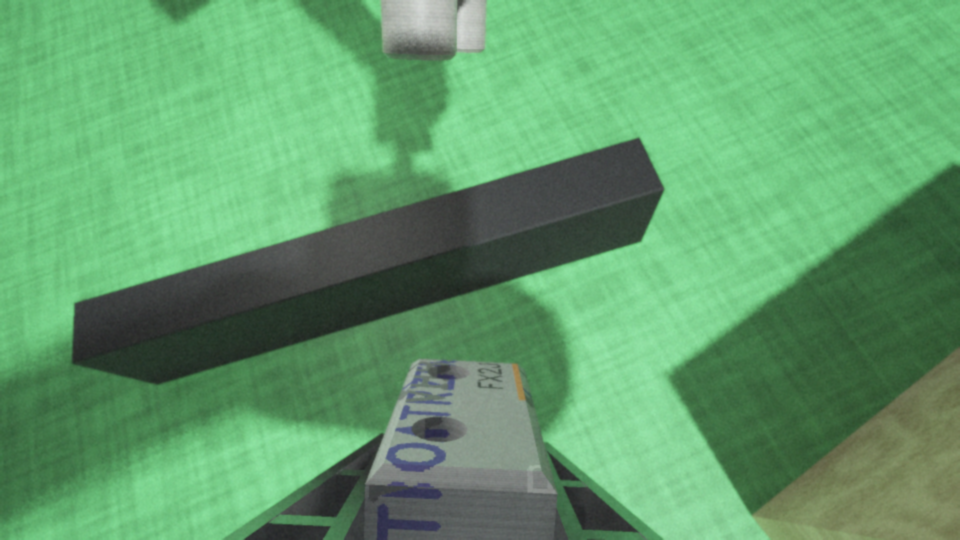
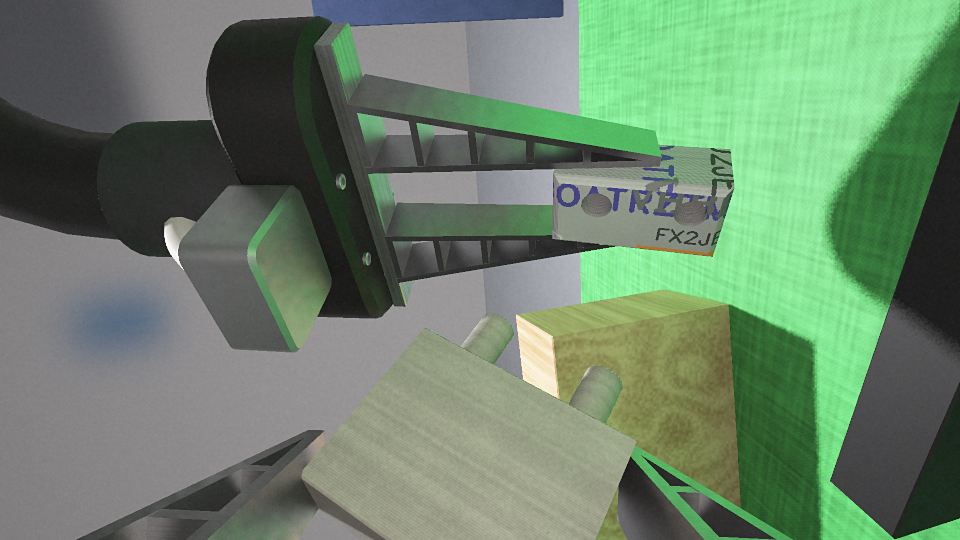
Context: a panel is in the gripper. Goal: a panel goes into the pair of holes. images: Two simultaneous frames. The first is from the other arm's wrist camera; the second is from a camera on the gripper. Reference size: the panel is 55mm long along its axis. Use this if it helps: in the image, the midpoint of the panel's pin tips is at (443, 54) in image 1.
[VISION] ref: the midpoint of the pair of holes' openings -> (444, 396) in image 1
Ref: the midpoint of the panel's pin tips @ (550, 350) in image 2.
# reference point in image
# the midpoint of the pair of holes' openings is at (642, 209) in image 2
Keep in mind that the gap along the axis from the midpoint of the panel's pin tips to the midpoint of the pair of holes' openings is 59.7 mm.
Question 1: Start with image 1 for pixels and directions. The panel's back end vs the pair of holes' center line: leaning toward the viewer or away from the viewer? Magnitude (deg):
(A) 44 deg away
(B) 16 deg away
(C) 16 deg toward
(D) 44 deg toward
C

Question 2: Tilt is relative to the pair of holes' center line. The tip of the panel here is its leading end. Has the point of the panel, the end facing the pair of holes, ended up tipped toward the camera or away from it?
Away from it

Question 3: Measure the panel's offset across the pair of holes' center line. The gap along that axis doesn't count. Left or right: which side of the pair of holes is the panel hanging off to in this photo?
left

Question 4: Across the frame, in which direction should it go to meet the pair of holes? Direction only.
right

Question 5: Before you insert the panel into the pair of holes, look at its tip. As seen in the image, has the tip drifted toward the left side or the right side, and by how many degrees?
The right side, 2 degrees

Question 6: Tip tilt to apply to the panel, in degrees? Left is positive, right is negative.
+2°

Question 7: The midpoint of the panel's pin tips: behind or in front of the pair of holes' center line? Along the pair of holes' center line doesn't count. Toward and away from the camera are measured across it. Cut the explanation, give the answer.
In front

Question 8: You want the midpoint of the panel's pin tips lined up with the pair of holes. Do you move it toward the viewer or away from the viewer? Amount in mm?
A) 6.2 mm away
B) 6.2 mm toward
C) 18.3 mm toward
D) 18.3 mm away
D

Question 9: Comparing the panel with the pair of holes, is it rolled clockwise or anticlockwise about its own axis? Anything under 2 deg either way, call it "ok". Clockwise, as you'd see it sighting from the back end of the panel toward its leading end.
Clockwise

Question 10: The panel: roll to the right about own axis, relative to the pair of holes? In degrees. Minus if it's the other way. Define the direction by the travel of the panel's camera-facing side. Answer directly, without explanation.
-7

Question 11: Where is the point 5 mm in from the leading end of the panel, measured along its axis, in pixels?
(443, 16)

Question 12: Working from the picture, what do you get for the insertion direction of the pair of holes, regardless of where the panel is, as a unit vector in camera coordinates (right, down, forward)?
[-0.06, 0.99, 0.15]

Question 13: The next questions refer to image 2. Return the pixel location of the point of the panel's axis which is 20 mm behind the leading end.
(509, 415)

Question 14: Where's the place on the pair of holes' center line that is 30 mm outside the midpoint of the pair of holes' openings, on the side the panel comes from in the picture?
(636, 278)

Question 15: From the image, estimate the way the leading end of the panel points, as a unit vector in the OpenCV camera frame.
[0.52, -0.62, 0.59]

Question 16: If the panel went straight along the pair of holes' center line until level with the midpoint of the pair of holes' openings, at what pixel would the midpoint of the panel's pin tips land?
(582, 199)

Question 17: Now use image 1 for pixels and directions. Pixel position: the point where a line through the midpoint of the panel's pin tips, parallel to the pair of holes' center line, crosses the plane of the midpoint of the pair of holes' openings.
(426, 440)

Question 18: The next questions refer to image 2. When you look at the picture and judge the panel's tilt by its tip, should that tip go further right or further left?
The tip should go further left.
